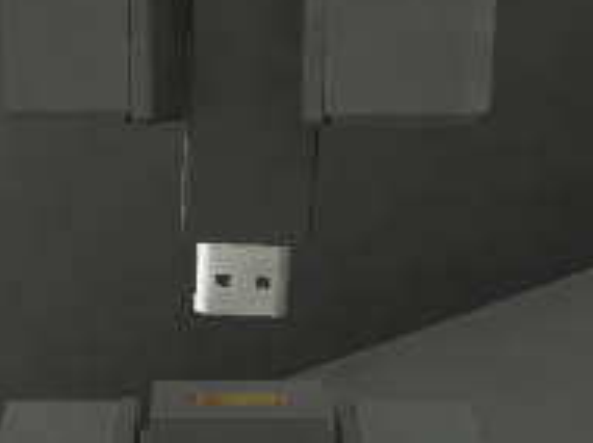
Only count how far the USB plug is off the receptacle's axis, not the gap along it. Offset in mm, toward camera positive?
-3.1 mm
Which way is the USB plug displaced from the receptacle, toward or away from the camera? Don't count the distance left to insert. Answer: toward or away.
away
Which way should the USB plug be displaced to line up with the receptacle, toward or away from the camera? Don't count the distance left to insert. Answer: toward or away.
toward
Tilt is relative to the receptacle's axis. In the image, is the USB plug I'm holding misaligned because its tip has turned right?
No
